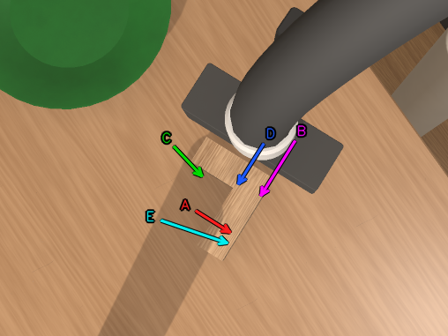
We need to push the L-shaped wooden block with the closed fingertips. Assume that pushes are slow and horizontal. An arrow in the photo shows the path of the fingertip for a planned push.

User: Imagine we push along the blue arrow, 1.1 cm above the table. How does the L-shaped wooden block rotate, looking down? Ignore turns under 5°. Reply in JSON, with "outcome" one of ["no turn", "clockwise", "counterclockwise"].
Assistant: {"outcome": "no turn"}
